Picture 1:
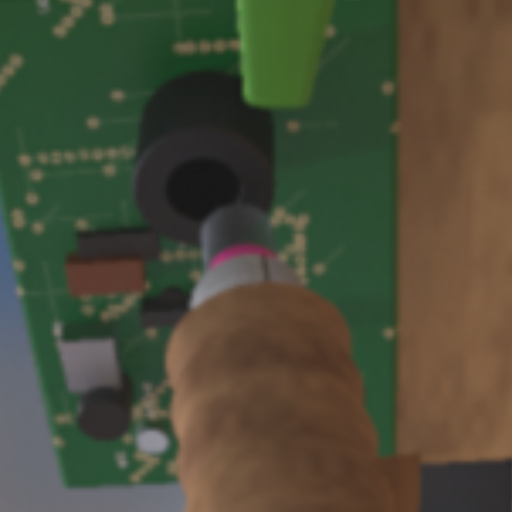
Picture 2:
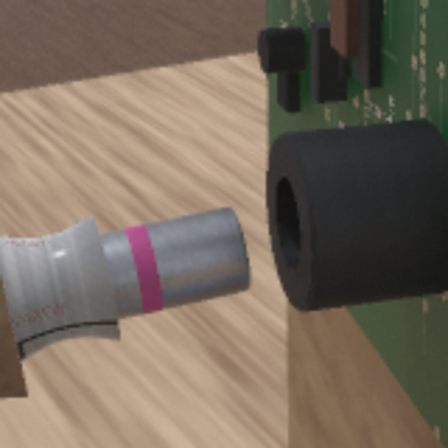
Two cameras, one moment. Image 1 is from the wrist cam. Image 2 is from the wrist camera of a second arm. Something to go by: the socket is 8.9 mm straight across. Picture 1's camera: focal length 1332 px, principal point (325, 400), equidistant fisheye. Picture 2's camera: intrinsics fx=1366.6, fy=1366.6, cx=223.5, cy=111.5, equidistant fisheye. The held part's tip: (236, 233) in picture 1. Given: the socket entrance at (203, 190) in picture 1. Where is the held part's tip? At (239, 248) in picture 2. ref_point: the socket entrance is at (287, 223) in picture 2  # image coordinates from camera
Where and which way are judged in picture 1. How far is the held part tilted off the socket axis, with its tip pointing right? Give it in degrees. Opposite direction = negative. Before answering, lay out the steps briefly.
Tip at (236, 233)
30 mm back along its center line: (267, 401)
If it were straight, that would be at (235, 406)
The difference has a component of 32.4 px right
At about 10.01 px/mm, that's 32.4 / 10.01 = 3.2 mm
Its tail end leans asin(3.2 / 30) = 6° that way, so its tip points left
=> -6

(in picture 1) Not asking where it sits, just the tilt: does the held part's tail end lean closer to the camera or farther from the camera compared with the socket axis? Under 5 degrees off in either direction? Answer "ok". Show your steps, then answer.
If it were straight, the held part would be seen about 35° from end-on
It's seen about 35° from end-on
Its tail end leans 35 - 35 = 0°
=> ok

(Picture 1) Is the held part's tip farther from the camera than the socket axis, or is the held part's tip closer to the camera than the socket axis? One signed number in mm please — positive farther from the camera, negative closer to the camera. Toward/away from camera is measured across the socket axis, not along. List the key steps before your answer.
Picture 1: tip at (236, 233), socket at (203, 190)
Picture 2: tip at (239, 248), socket at (287, 223)
Let g be the gap along the axis, d the offset away from picture 1's camera, and s the offset to the right in picture 1
s ≈ 4.1 mm
In picture 1 it looks 4.8 mm out along the axis: 0.55 g + 0.84 d - 0.02 s = 4.8
In picture 2 it looks 4.9 mm out along the axis: 0.97 g + 0.21 d + 0.12 s = 4.9
Solving: g = 3.8 mm, d = 3.3 mm
=> 3.3
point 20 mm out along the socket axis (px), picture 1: (198, 293)
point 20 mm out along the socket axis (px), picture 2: (76, 246)
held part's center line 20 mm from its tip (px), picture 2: (37, 292)
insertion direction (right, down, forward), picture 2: [0.97, -0.09, 0.20]
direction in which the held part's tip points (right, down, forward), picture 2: [0.96, -0.20, 0.17]
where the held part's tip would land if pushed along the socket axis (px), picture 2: (277, 243)
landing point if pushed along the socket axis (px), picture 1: (237, 214)

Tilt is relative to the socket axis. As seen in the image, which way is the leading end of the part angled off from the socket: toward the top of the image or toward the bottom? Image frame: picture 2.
top

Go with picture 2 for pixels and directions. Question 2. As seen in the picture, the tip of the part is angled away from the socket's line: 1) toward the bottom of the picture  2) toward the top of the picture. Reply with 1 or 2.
2

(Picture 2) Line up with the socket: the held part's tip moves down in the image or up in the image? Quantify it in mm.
up, 1.9 mm

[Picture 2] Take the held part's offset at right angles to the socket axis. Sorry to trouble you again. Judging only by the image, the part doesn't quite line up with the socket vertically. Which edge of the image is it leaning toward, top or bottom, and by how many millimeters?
Bottom, 1.9 mm

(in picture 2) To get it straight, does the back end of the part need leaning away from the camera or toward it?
Toward the camera
